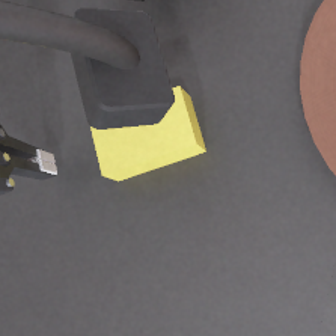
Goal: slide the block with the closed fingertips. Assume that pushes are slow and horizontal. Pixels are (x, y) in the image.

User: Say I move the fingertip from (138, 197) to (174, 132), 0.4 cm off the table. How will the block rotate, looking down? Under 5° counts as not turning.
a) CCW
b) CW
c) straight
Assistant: a
